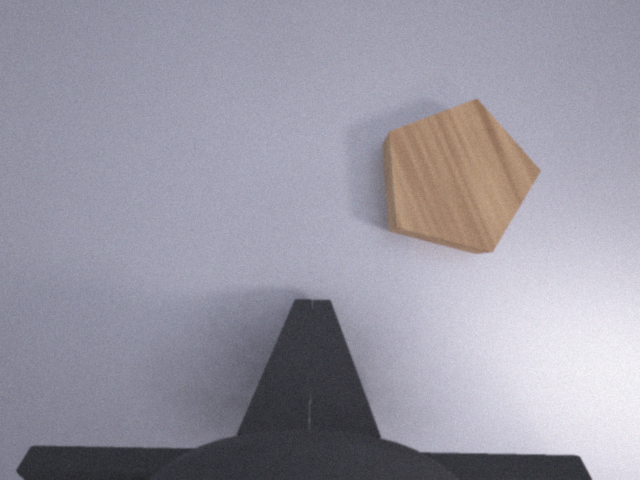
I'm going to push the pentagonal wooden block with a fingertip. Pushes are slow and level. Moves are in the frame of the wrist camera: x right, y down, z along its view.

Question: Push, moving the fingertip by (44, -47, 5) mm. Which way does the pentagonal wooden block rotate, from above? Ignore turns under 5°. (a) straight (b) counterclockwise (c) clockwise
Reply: c

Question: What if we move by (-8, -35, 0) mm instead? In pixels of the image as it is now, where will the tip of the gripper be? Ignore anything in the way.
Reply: (290, 216)

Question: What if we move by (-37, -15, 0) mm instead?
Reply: (215, 267)
